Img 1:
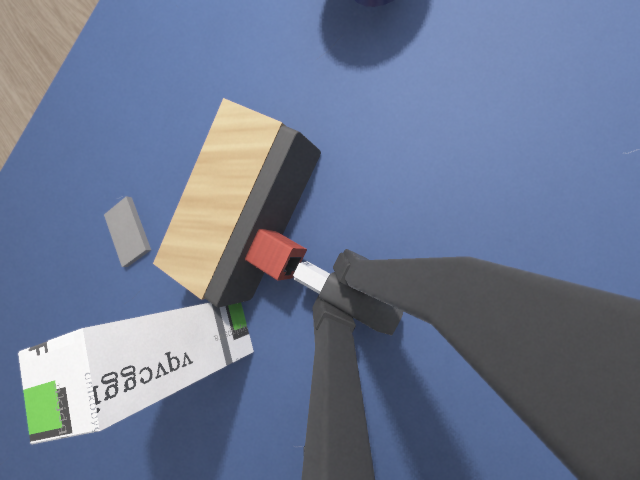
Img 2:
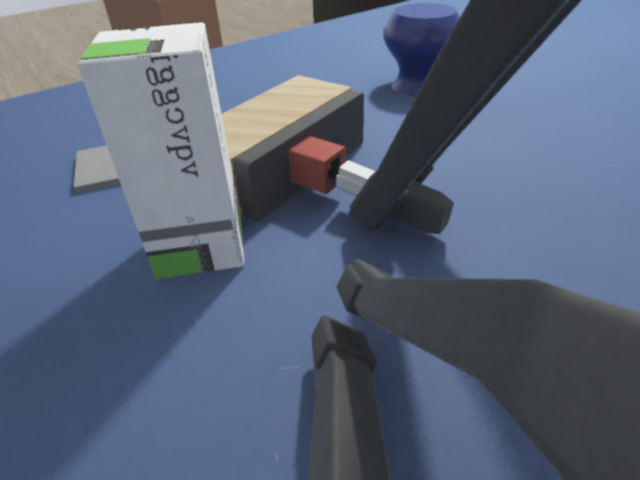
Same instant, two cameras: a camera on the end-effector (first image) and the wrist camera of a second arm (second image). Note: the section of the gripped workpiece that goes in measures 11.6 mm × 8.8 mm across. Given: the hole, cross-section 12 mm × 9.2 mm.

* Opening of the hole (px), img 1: (292, 264)
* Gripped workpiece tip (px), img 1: (300, 268)
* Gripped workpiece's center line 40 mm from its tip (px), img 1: (377, 311)
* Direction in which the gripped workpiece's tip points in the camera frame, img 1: [-0.86, -0.45, 0.26]
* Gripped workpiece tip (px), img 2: (343, 174)
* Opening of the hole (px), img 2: (335, 170)
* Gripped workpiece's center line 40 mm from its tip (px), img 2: (424, 209)
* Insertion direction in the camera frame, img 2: [-0.81, -0.35, 0.48]
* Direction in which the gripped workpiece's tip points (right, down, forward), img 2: [-0.81, -0.41, 0.42]
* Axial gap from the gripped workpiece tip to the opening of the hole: 4.0 mm
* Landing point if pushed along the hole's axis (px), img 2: (335, 172)
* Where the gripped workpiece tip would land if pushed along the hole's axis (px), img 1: (293, 264)
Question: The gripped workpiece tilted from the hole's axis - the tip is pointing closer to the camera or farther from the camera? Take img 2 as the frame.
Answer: Closer
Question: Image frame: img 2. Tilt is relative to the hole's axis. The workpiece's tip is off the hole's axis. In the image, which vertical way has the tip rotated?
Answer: Up
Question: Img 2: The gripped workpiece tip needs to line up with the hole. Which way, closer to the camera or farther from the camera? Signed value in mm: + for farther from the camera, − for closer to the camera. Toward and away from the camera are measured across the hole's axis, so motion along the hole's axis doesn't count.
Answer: -0.4
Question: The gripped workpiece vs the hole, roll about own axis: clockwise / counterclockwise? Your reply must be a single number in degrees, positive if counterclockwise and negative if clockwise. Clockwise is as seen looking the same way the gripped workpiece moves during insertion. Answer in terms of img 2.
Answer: 0
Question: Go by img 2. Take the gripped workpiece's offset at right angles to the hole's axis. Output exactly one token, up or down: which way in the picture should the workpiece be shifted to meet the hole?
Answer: up
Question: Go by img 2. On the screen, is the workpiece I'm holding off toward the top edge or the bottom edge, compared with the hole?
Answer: bottom
